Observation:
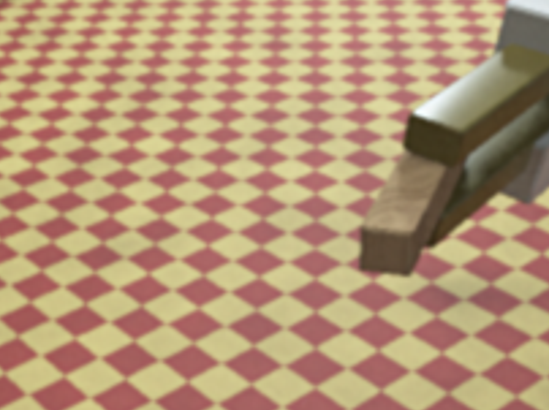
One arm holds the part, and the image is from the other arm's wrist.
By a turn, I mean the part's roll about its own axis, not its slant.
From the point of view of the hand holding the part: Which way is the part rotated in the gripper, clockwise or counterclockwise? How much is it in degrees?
Clockwise, 8°

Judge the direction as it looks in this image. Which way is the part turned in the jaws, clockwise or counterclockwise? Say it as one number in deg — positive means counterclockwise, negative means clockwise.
8
